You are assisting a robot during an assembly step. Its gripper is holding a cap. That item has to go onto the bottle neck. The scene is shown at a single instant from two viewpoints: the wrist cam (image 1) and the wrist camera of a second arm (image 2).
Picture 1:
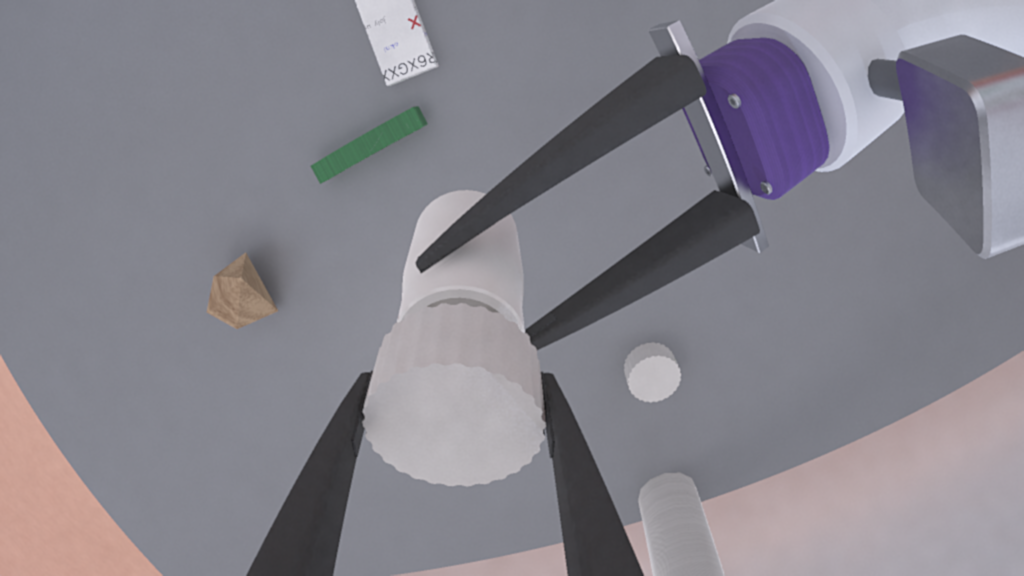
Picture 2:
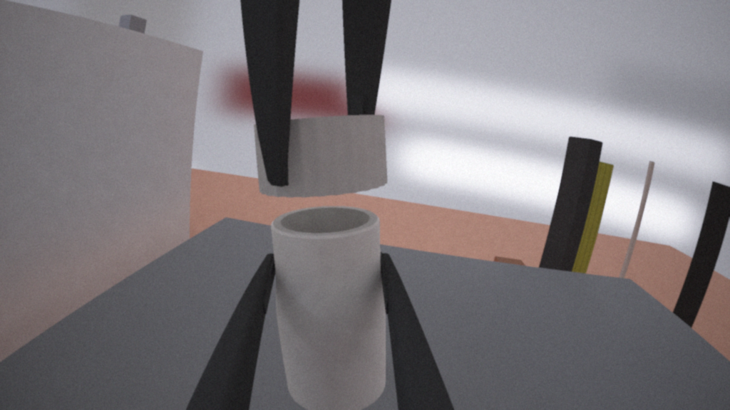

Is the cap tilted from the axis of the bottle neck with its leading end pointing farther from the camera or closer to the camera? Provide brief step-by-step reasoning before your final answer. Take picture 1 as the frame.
If it were straight, the cap would be seen about 39° from end-on
It's seen about 42° from end-on
Its tail end leans 42 - 39 = 3° farther from the camera, so its leading end points closer to the camera
=> Closer
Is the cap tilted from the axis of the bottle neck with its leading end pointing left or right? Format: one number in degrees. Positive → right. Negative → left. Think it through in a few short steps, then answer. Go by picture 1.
Leading end at (458, 370)
20 mm back along its center line: (454, 421)
If it were straight, that would be at (455, 418)
The difference has a component of 1.6 px left
At about 3.87 px/mm, that's 1.6 / 3.87 = 0.4 mm
Its tail end leans asin(0.4 / 20) = 1° that way, so its leading end points right
=> 1
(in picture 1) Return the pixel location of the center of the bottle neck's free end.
(459, 344)
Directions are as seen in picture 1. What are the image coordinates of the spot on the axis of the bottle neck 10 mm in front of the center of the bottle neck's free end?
(458, 364)
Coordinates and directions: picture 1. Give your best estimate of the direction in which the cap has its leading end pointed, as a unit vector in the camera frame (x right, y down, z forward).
[-0.02, -0.54, 0.84]
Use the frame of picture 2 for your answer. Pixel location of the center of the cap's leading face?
(323, 185)
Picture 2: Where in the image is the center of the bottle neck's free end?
(325, 218)
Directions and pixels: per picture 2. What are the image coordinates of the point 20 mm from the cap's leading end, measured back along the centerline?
(319, 130)
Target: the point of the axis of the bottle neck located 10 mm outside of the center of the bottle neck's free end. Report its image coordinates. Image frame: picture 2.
(323, 192)
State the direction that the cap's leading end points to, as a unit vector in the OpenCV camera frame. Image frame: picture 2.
[0.05, 0.98, 0.20]
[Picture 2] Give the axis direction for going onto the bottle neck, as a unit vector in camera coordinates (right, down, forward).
[0.02, 0.97, 0.25]
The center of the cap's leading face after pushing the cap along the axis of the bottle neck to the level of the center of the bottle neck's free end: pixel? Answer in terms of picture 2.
(325, 218)
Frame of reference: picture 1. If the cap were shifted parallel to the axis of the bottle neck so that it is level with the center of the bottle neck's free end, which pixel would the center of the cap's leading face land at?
(459, 344)
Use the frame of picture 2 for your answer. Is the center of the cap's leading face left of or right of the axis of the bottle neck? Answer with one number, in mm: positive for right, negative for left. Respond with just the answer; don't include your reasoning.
0.0
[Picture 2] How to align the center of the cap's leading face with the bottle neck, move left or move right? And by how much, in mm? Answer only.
0.0 mm
